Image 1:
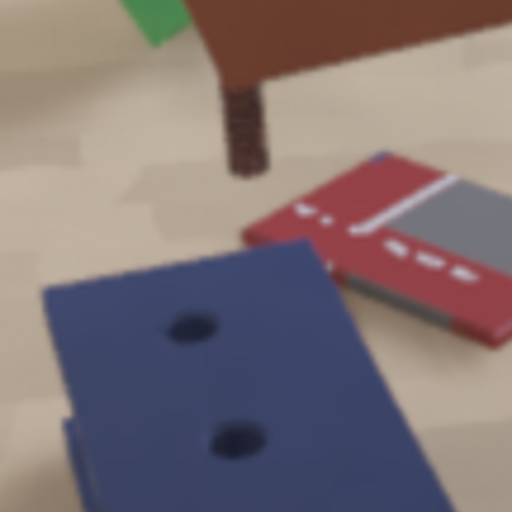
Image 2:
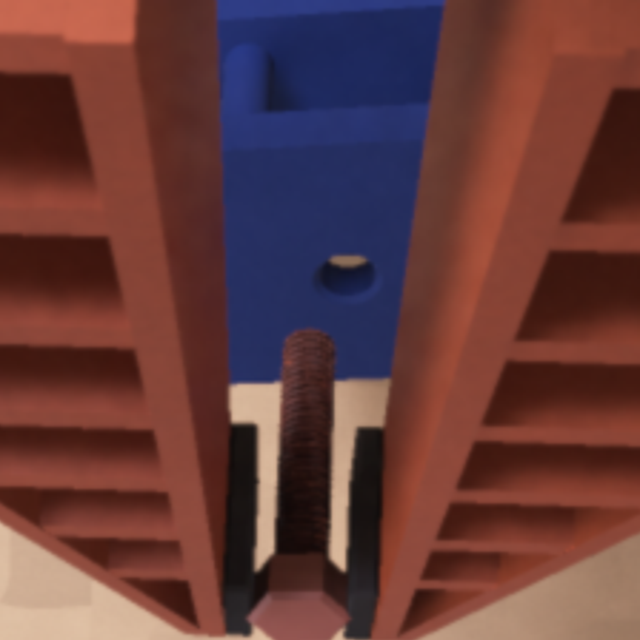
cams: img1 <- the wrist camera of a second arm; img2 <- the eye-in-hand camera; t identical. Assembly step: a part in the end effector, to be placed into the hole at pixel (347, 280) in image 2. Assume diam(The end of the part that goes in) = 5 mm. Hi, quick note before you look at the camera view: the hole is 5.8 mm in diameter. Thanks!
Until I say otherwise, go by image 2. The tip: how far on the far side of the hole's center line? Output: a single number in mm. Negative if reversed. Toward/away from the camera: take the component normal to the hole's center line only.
-9
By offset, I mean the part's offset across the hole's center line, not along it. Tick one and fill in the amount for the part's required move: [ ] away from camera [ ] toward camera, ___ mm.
Away from camera, 9 mm
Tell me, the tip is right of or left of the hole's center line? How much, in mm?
left, 3 mm
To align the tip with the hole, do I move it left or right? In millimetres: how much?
right, 3 mm
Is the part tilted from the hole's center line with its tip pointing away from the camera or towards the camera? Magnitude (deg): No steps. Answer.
0 degrees
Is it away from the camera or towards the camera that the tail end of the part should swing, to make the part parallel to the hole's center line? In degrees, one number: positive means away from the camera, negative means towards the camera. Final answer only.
0
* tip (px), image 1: (248, 169)
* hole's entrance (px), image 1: (191, 326)
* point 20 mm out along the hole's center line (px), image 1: (172, 169)
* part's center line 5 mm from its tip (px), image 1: (245, 129)
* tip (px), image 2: (309, 345)
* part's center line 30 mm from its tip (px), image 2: (299, 612)
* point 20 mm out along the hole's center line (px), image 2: (343, 432)
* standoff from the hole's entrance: 17 mm
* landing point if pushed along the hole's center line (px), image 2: (314, 216)
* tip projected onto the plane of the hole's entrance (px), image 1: (261, 300)
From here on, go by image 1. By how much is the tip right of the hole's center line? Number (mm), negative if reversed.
8
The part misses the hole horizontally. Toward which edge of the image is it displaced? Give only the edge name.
right
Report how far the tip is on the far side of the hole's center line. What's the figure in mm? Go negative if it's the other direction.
4
